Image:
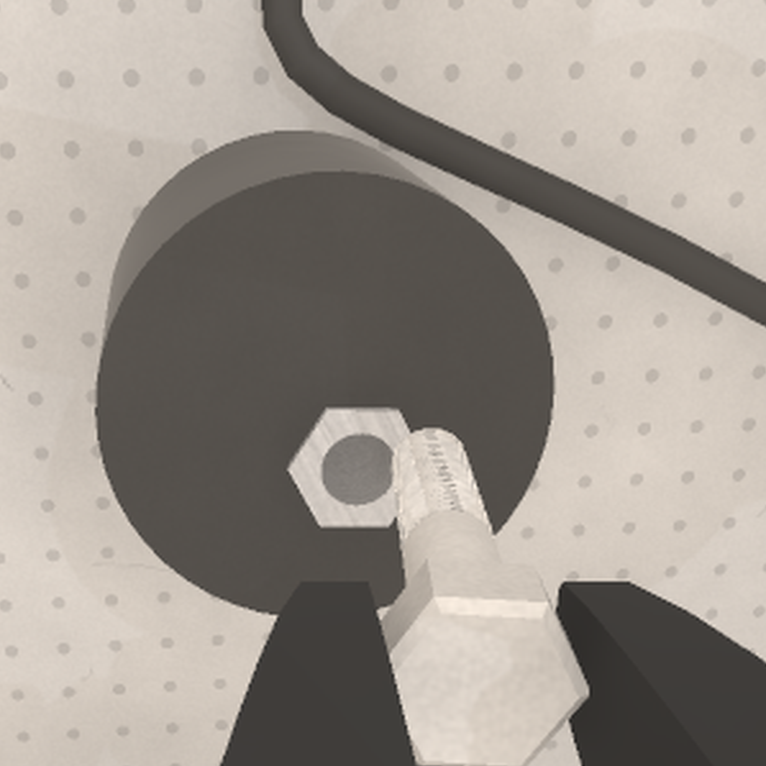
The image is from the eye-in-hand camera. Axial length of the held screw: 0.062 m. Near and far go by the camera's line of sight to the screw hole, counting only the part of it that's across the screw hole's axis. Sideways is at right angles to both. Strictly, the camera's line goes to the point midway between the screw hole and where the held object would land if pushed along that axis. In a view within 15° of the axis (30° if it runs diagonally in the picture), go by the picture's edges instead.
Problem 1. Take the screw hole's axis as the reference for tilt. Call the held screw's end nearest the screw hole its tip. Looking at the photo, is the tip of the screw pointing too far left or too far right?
It's pointing too far right.
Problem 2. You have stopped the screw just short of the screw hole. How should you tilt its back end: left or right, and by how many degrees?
Right, 6°
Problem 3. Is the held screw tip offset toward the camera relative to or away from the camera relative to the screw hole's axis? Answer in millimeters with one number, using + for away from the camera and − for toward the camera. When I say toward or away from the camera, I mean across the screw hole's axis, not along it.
-4.1
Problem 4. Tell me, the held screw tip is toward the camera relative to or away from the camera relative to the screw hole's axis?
toward
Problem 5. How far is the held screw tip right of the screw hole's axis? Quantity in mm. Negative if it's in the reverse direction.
+8.8
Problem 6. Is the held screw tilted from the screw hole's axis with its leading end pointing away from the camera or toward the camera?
away
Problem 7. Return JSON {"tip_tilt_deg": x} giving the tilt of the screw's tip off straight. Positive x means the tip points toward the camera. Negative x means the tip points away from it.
{"tip_tilt_deg": -7}
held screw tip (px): [428, 464]
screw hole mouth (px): [358, 470]
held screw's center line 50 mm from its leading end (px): [466, 629]
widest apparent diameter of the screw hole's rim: 77 px
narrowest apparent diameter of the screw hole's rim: 70 px
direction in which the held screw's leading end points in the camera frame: [0.05, -0.42, 0.90]
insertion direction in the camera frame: [-0.09, -0.48, 0.87]
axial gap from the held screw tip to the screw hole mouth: 18.2 mm
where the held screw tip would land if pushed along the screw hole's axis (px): [402, 418]
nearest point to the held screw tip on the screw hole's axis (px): [380, 520]
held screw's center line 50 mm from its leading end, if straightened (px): [541, 661]
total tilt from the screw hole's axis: 9°
